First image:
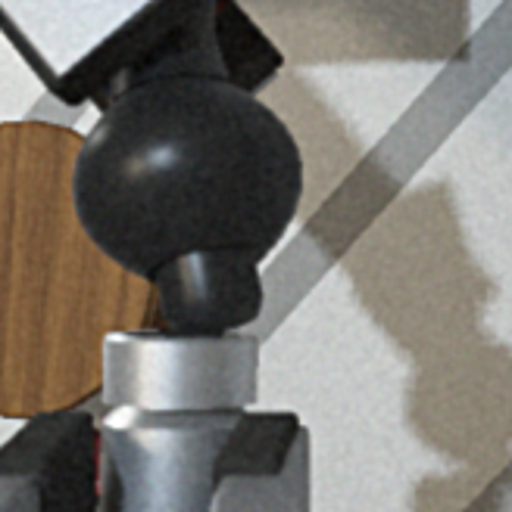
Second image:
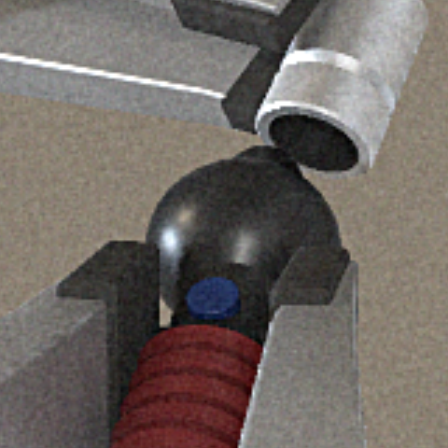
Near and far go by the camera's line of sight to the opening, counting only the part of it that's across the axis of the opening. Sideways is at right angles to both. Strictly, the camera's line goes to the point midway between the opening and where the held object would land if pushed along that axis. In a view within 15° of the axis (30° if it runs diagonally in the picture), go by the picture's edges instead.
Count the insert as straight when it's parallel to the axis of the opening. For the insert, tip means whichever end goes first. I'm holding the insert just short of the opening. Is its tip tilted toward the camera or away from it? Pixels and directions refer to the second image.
Away from the camera.
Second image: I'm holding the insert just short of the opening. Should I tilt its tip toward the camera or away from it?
Toward the camera.
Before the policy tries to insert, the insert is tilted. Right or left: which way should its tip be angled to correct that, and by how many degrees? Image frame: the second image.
Right, 5.7 degrees
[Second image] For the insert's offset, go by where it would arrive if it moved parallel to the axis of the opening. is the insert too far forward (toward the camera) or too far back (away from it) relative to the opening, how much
too far back, 7.3 mm
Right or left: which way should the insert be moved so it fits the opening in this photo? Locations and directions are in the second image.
right
